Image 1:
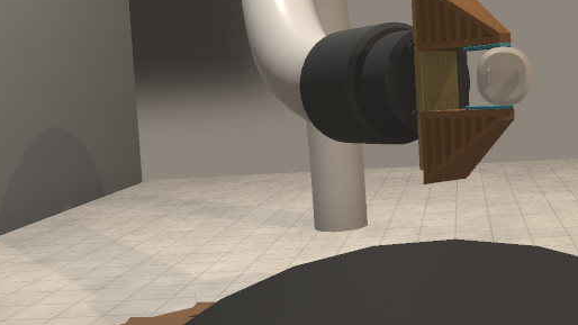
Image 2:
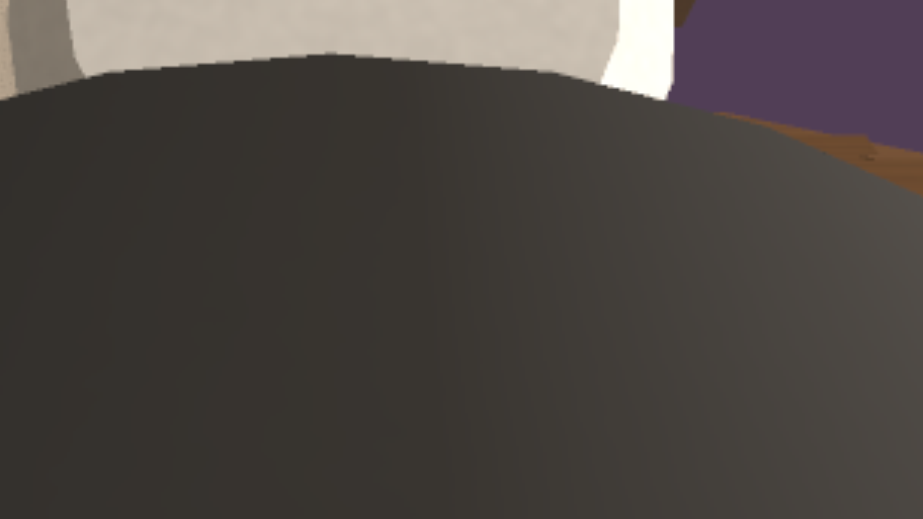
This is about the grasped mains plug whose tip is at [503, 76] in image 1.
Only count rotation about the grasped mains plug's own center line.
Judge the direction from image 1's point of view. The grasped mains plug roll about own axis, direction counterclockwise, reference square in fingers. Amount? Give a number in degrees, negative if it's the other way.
-2
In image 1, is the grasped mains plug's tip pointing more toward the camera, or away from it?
Toward
